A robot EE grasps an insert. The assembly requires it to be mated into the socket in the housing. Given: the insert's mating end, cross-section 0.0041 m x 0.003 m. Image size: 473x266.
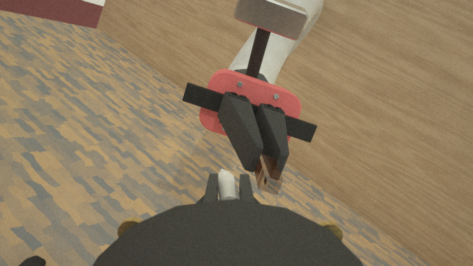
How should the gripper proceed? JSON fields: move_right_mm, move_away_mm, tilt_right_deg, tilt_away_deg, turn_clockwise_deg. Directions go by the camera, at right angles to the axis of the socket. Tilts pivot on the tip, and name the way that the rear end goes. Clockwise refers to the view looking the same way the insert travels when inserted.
{"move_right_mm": 19.3, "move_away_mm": 9.2, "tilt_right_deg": -6, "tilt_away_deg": -2, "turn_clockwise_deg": -8}

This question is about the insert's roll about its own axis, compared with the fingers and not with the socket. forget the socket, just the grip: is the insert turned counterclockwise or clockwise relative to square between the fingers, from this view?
clockwise

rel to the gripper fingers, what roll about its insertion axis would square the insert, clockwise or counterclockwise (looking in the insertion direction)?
counterclockwise

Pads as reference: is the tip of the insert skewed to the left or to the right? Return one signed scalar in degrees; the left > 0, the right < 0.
+6.2

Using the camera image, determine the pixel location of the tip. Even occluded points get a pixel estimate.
(224, 173)

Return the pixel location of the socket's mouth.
(270, 184)

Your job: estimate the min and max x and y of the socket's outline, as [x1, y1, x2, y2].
[264, 179, 277, 189]

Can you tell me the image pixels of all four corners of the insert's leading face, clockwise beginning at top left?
(221, 168), (229, 171), (226, 177), (218, 174)

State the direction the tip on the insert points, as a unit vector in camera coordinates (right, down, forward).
[-0.11, -0.27, 0.96]

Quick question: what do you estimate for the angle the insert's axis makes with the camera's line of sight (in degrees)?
24.4 degrees

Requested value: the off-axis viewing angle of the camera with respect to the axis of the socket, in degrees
25.9 degrees

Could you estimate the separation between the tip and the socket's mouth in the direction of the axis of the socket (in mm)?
1.5 mm

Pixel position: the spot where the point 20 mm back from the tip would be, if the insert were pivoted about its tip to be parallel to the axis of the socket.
(223, 194)

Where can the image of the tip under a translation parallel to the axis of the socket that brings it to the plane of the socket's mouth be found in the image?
(224, 171)

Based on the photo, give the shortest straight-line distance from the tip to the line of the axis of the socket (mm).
21.4 mm
